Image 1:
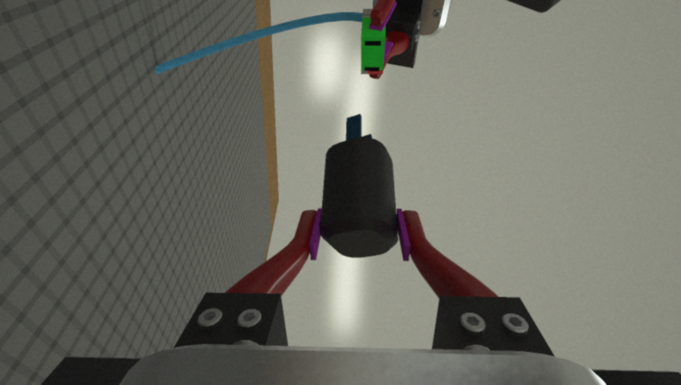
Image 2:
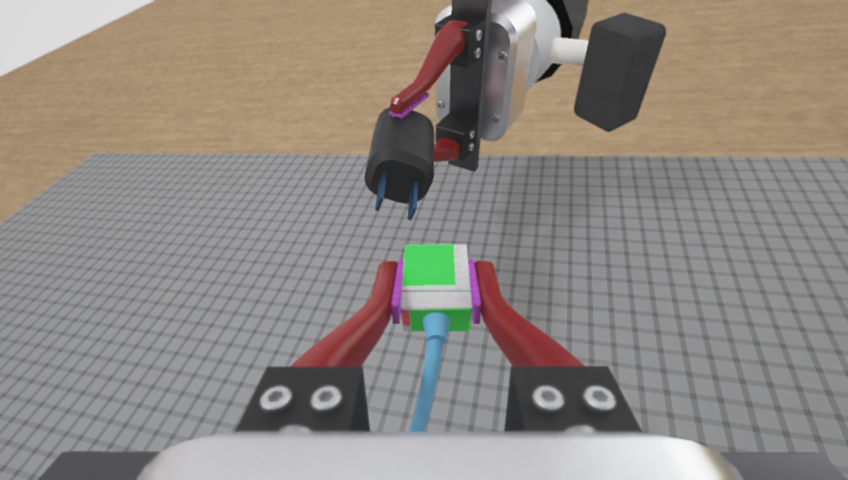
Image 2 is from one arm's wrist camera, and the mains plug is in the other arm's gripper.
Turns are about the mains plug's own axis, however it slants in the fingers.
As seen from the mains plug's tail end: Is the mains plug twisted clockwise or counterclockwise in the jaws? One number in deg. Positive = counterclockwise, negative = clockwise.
+22
